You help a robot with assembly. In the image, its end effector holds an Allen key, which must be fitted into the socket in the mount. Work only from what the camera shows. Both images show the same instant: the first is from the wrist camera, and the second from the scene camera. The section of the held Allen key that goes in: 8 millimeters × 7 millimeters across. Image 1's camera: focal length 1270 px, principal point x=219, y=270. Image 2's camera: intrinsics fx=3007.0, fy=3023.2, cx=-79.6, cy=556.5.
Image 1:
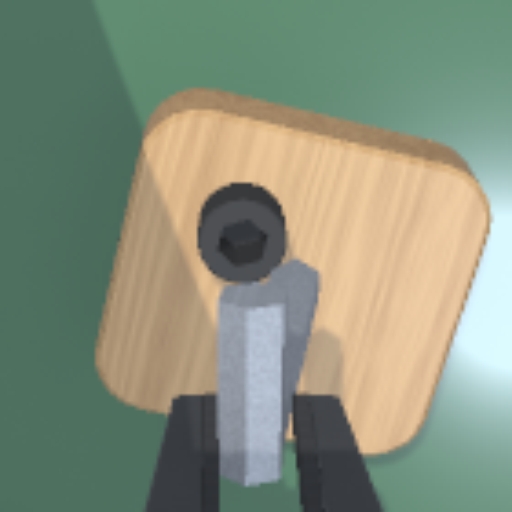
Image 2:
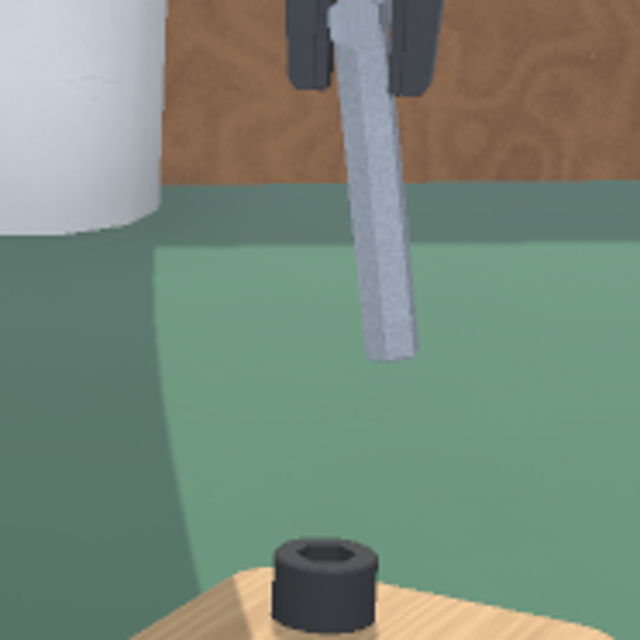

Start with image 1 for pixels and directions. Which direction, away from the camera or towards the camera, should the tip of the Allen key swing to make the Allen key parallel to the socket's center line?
towards
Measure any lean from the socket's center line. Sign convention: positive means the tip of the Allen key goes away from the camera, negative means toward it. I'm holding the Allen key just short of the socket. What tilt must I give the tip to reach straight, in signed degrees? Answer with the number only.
-3
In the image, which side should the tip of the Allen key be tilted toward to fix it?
Left
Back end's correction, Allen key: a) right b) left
a
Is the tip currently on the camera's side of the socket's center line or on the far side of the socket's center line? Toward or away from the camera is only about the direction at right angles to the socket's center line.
camera's side
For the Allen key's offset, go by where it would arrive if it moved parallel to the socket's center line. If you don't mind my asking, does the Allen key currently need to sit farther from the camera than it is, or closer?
farther
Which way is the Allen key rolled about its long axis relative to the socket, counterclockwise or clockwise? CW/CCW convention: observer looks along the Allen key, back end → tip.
counterclockwise
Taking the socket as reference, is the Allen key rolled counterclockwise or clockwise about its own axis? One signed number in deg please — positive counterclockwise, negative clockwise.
13
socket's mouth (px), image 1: x=242, y=243
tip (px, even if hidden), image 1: x=295, y=282
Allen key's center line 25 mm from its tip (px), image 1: x=275, y=351
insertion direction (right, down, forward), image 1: [0.00, -0.38, 0.93]
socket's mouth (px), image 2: x=326, y=553
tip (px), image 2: x=393, y=357
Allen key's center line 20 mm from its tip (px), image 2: x=379, y=218
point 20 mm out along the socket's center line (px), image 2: x=332, y=421
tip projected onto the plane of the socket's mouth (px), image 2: x=382, y=548
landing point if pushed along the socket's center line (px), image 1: x=286, y=215
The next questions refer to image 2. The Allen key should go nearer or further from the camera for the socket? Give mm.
Nearer, 4 mm.
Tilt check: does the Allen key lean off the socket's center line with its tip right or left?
right
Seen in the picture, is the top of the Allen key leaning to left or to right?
left
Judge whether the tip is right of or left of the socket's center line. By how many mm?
8 mm right
